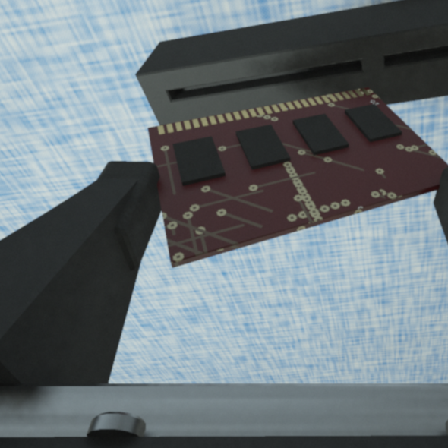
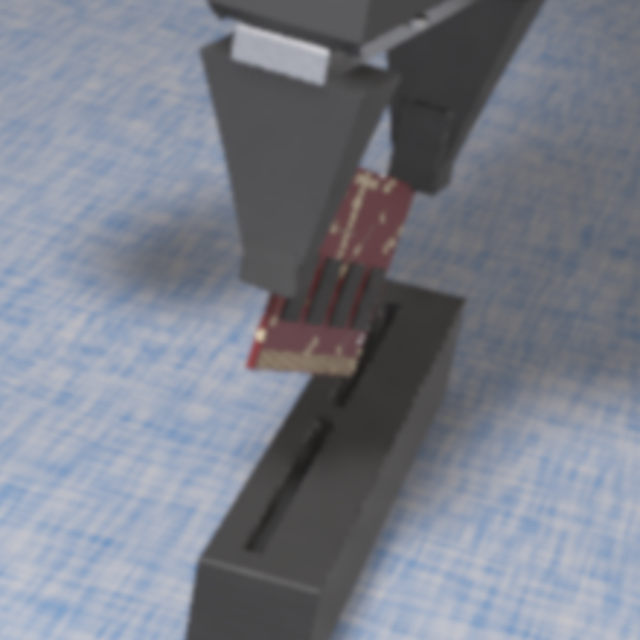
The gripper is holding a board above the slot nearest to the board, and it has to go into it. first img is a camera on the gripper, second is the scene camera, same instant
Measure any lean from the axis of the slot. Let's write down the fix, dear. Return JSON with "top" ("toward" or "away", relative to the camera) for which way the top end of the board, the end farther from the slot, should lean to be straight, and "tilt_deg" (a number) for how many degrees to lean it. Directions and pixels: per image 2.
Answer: {"top": "toward", "tilt_deg": 20}

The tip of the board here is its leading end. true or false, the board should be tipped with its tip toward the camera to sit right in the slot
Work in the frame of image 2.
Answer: false

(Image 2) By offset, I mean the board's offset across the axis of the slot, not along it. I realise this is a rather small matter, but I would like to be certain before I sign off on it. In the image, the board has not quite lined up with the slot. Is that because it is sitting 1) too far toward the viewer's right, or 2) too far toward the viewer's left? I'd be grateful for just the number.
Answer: 2

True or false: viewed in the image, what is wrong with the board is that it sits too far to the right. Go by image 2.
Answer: False

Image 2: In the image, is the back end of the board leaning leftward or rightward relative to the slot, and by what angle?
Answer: Rightward, 9°

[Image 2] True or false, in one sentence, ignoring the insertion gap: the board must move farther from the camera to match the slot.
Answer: False, it must not move farther from the camera.

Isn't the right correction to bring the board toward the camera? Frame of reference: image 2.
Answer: Yes

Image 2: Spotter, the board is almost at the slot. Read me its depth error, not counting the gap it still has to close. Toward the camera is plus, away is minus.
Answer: -4.1 mm
